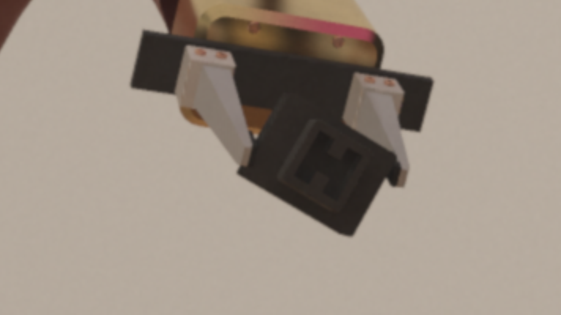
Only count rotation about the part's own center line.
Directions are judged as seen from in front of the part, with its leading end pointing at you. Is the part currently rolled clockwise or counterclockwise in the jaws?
Clockwise

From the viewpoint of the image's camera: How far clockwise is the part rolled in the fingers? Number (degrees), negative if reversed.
22
